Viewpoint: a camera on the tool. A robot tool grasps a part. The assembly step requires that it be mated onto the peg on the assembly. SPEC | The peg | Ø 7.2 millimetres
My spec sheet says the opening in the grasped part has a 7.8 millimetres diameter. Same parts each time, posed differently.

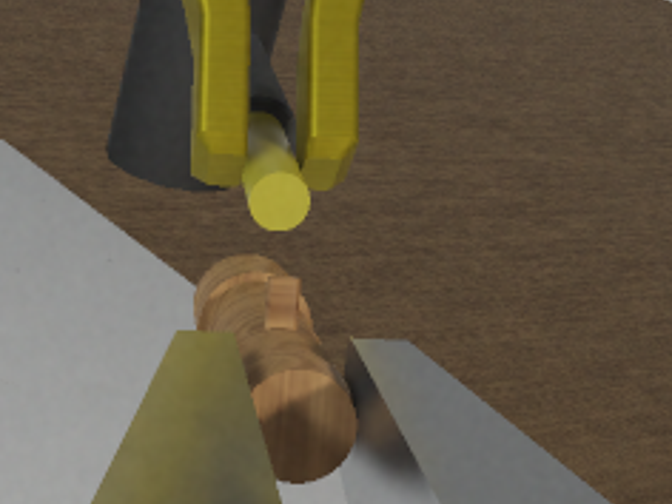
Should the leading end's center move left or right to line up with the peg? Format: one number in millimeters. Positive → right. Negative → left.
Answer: 6.8

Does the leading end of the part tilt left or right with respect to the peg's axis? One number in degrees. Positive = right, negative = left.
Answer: -2

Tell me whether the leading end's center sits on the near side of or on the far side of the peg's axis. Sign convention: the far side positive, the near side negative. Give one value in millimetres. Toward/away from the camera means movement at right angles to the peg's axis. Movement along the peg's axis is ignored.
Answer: 5.3

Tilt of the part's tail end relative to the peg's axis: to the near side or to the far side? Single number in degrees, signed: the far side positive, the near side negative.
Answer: -8

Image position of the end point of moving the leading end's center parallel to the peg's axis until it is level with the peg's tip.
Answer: [235, 258]

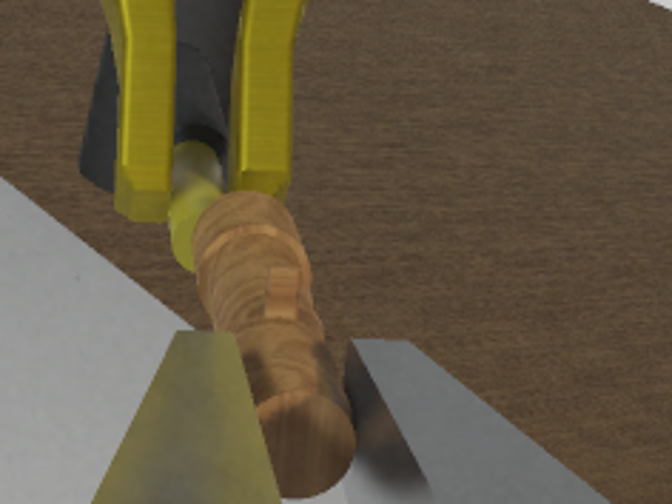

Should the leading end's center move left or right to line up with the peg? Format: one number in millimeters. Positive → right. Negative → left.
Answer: -4.2

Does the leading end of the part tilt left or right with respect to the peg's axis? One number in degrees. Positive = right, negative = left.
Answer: 0

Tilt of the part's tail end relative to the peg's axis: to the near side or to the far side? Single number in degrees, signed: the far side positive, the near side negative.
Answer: 0

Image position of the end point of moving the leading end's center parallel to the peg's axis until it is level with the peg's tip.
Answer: [244, 240]

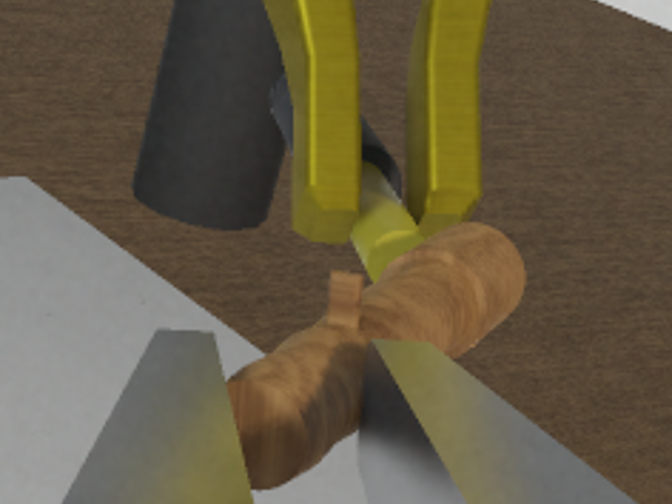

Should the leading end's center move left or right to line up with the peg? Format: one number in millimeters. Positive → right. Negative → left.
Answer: -7.0

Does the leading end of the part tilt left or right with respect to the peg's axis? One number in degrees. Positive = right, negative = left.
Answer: 27

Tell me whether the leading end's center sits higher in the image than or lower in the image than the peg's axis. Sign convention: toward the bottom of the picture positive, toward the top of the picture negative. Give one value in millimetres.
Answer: 0.4

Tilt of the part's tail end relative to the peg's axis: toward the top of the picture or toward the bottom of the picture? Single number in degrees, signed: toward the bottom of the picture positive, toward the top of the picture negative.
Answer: -1

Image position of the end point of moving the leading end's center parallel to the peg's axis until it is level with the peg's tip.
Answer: [465, 266]

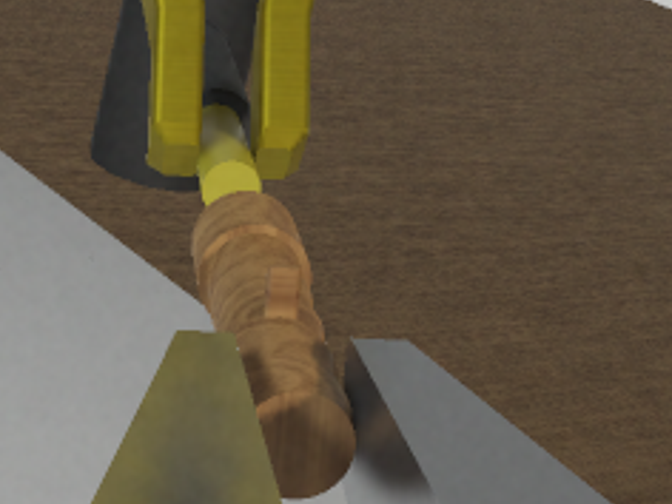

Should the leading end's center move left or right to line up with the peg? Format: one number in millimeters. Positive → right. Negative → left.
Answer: 0.0

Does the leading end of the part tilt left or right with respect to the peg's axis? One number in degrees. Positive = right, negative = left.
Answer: 0

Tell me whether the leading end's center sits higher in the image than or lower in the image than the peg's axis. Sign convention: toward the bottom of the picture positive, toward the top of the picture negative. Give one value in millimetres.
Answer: 0.0

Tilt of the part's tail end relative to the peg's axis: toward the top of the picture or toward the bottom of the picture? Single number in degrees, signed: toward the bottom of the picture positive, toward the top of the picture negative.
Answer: 0

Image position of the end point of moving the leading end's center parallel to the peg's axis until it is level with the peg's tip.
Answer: [231, 190]

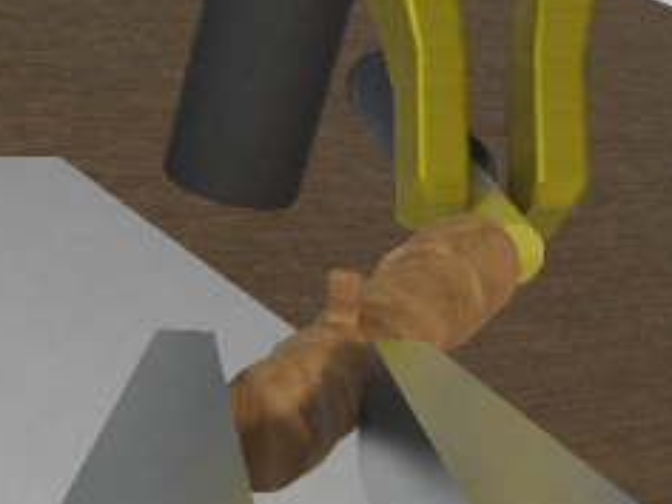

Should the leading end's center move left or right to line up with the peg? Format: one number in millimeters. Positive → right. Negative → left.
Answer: 6.2

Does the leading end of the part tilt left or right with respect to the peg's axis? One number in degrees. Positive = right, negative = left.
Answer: 26

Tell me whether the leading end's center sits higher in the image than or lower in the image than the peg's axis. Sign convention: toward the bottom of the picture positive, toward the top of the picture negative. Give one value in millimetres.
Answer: -0.8

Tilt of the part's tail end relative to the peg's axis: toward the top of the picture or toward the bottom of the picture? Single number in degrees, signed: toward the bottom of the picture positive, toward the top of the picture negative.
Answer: -1

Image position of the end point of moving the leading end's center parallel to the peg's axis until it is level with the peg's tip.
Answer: [454, 246]

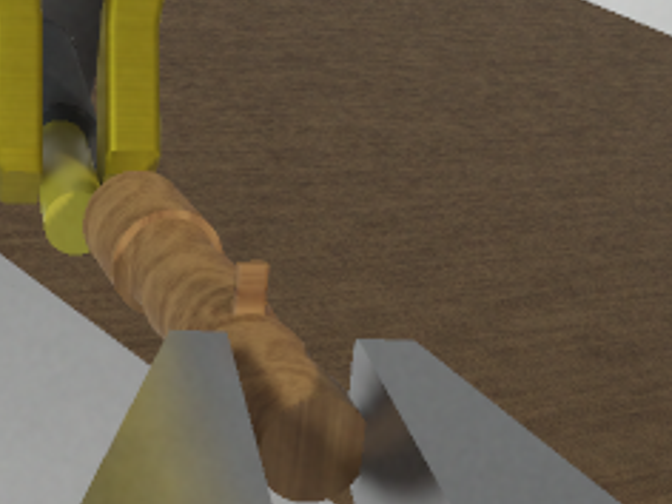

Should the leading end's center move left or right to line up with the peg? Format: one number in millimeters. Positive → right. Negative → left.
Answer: -6.1

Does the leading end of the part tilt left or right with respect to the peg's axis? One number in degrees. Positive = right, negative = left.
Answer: -8

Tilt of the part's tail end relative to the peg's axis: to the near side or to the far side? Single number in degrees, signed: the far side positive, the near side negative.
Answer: 4

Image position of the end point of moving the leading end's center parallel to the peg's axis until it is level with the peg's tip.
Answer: [131, 213]
